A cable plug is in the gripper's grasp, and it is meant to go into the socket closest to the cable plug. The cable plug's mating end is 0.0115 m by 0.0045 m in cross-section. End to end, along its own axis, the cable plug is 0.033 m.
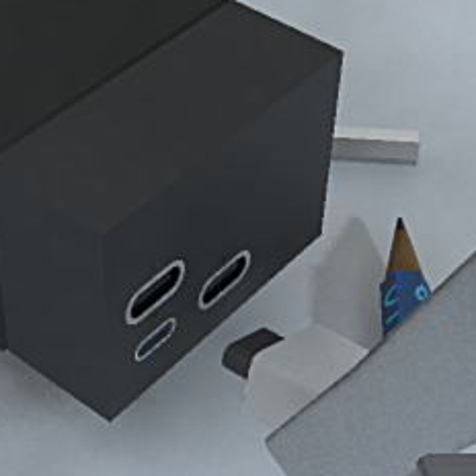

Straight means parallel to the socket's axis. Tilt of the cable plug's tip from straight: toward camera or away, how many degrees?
Away, 4°
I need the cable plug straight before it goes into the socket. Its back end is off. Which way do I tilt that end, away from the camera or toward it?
Away from the camera.
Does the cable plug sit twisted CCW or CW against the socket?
It sits twisted 19° CW.
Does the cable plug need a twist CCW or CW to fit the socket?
It needs a 19° twist CCW.
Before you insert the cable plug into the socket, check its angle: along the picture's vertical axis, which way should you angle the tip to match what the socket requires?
Up
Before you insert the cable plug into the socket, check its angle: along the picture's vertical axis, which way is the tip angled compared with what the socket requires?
Down
